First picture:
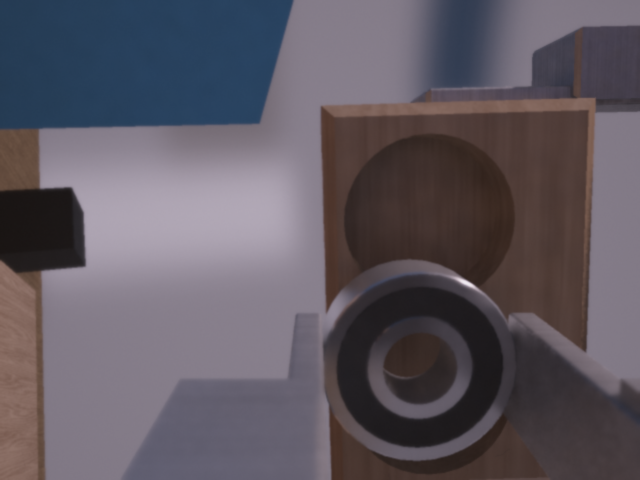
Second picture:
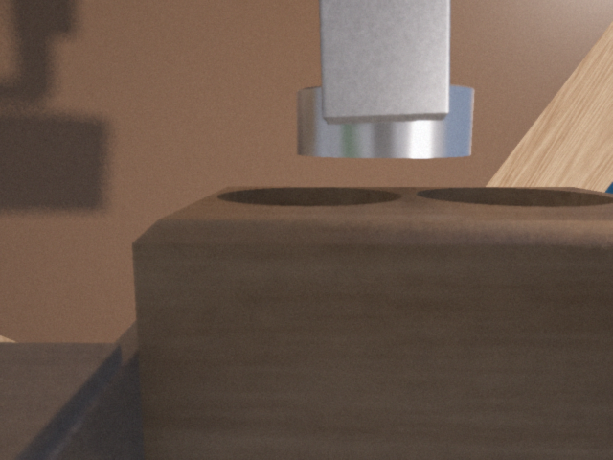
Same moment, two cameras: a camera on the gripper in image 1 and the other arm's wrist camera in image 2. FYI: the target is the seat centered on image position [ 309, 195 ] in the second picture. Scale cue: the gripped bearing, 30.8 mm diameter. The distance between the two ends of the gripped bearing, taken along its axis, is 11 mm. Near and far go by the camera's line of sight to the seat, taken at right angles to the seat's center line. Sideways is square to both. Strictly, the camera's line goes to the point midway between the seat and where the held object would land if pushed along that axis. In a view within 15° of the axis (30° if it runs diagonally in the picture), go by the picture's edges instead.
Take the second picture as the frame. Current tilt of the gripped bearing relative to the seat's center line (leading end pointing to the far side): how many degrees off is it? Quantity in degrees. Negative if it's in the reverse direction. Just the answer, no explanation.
1

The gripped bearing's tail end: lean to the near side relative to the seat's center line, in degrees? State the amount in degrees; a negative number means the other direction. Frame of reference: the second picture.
1

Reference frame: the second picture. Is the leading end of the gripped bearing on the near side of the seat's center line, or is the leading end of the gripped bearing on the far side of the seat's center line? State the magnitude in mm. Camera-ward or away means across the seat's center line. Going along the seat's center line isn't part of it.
Far side, 6 mm

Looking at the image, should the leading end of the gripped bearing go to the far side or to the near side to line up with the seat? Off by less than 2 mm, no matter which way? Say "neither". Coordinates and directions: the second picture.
Near side
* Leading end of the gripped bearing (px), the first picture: (407, 345)
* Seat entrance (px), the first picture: (429, 397)
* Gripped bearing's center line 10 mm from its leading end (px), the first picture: (418, 366)
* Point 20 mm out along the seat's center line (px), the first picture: (456, 452)
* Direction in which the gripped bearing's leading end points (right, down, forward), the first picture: [-0.03, -0.13, 0.99]
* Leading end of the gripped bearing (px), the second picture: (381, 154)
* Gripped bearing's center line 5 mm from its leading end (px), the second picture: (382, 125)
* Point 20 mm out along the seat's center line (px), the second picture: (309, 74)
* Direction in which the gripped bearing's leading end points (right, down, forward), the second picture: [0.00, 0.98, 0.18]
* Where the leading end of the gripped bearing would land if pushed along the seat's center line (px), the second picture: (380, 192)
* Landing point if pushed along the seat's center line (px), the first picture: (401, 333)
